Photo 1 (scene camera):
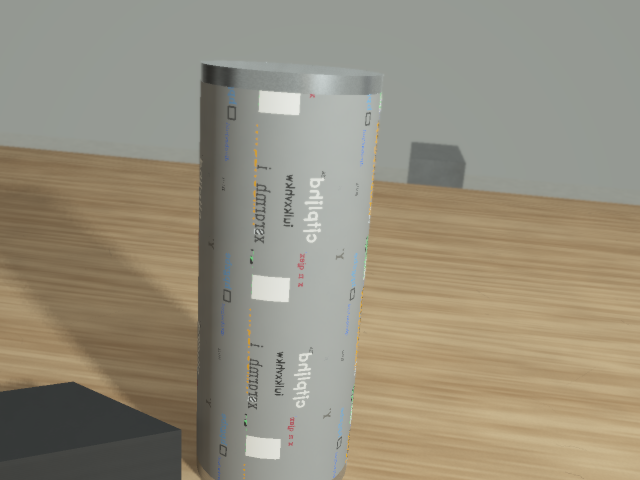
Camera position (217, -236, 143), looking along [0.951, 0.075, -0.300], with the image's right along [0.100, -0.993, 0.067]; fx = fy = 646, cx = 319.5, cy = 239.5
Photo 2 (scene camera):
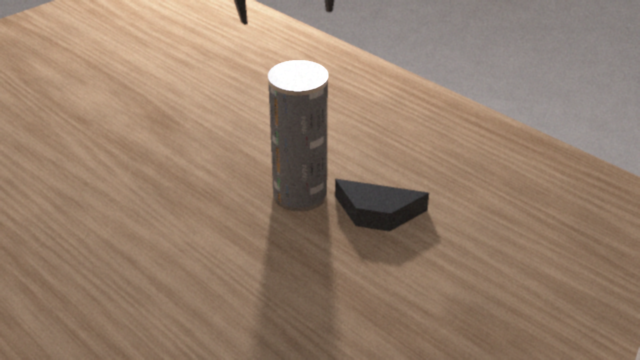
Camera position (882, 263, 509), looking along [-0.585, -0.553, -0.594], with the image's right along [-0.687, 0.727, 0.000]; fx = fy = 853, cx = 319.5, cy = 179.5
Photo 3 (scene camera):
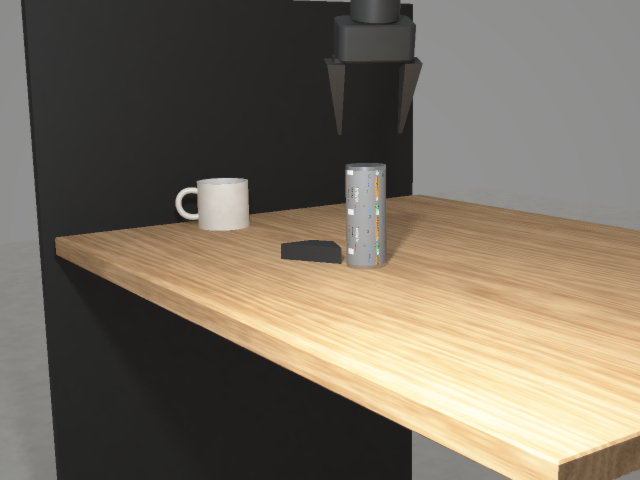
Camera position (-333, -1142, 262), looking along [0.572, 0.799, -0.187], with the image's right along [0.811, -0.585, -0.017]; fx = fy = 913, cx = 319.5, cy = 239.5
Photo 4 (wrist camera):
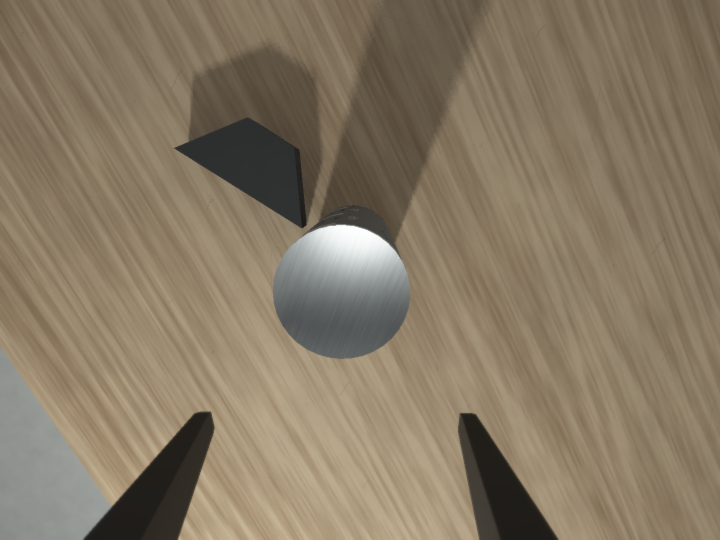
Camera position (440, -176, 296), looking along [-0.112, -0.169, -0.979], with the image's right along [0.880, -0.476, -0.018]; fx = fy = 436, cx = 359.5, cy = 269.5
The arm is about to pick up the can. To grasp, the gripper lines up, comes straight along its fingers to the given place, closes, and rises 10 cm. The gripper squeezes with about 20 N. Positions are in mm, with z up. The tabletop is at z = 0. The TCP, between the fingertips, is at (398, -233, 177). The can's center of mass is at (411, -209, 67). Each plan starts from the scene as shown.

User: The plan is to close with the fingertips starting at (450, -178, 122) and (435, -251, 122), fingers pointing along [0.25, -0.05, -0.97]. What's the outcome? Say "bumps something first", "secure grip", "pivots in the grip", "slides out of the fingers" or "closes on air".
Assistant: slides out of the fingers

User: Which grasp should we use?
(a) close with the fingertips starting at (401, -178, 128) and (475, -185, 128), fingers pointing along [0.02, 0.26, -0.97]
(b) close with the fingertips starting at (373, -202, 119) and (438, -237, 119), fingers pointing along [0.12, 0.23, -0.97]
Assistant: (b)

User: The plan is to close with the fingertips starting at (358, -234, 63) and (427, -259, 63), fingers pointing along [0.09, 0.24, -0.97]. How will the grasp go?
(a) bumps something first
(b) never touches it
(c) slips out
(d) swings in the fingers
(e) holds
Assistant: b

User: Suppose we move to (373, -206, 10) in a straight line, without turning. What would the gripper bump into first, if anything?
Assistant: The can

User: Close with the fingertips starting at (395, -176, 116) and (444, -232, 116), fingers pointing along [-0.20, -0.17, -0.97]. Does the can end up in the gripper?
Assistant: Yes

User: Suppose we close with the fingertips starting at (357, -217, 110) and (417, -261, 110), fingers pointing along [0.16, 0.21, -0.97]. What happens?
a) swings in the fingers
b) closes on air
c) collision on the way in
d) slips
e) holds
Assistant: b

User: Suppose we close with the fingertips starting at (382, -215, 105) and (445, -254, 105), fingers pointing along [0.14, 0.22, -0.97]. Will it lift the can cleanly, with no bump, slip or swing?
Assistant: No.

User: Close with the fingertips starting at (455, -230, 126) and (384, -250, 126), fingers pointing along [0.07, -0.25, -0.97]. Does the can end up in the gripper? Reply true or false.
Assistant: false

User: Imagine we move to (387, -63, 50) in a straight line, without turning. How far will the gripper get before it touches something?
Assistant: About 72 mm
